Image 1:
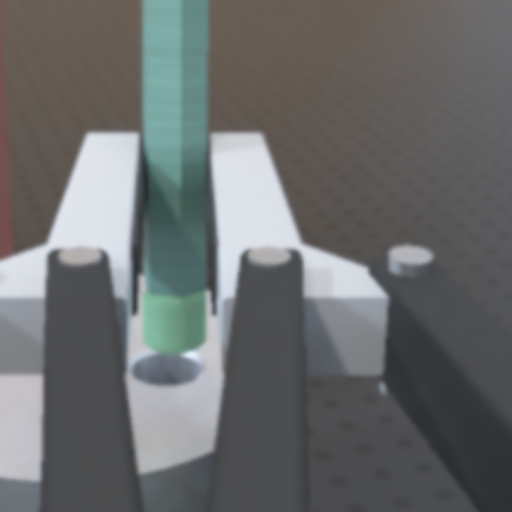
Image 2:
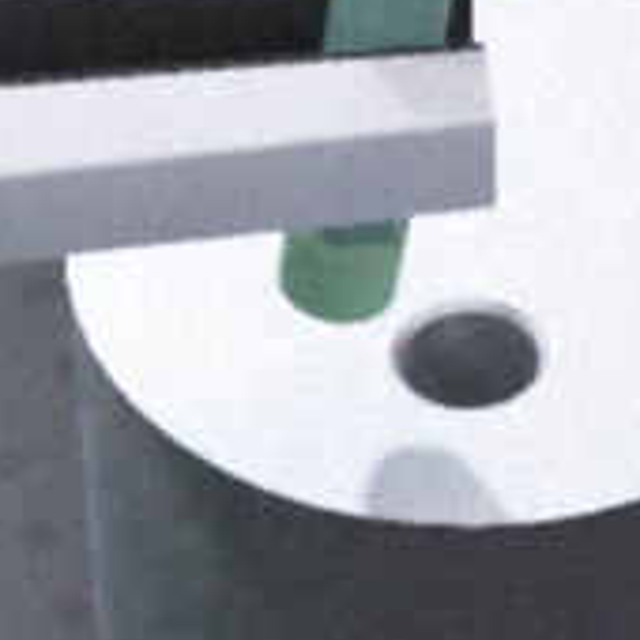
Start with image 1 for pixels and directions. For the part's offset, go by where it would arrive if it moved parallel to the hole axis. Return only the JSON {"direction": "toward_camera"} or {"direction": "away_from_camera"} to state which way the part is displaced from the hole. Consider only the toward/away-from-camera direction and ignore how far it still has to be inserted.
{"direction": "toward_camera"}

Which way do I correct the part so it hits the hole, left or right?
left

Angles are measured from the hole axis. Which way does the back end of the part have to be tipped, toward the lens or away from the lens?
Toward the lens

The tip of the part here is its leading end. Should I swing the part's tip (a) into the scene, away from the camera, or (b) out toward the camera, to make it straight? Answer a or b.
a
